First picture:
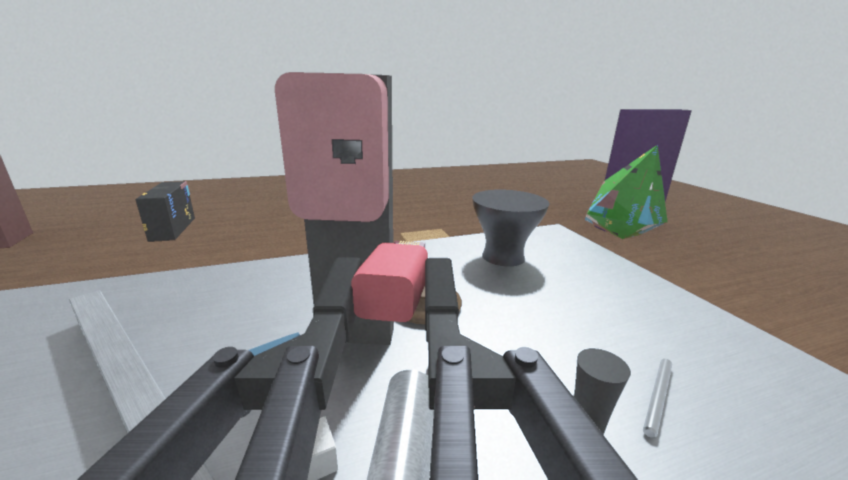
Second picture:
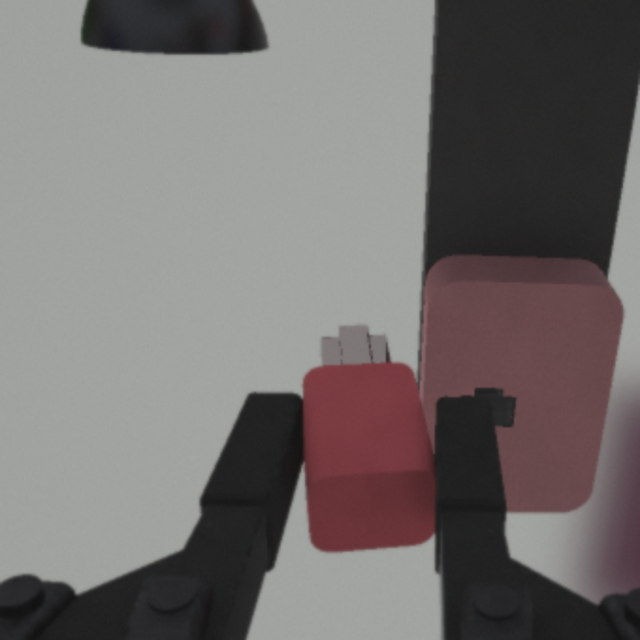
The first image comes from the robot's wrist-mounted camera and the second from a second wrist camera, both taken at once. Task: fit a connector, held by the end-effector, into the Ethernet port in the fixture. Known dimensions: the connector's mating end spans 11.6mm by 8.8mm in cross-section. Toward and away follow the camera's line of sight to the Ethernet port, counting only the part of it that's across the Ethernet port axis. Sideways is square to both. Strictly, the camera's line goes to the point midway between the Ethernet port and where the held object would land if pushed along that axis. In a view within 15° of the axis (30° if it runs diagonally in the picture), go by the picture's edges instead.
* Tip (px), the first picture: [410, 249]
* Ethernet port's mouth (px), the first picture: [347, 149]
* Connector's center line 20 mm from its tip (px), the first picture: [399, 268]
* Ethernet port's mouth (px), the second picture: [487, 411]
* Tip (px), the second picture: [353, 350]
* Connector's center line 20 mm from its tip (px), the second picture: [361, 416]
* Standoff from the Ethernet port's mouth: 33 mm
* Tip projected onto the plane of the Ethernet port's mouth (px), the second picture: [360, 283]
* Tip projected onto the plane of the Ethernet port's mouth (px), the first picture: [415, 220]
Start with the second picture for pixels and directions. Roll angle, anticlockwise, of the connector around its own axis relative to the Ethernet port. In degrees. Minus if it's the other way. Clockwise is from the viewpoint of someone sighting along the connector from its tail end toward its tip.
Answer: 1
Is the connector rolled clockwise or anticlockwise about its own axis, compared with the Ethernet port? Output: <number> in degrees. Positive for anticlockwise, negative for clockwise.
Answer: 1
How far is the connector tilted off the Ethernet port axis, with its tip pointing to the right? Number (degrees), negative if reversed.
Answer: -6
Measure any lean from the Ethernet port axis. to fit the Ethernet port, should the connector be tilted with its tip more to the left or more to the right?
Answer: right
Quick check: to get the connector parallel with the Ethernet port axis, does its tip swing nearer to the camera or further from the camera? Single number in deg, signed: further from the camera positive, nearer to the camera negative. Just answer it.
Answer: 6
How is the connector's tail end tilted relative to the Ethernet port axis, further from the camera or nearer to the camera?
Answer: Further
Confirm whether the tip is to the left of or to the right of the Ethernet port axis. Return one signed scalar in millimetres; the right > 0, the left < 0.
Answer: -26
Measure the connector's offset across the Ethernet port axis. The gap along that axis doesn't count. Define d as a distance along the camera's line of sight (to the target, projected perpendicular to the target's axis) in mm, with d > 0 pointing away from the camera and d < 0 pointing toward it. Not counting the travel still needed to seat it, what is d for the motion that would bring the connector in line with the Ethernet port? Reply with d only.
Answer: 35
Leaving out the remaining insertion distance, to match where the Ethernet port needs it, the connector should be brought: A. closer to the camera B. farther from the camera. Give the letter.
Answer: B
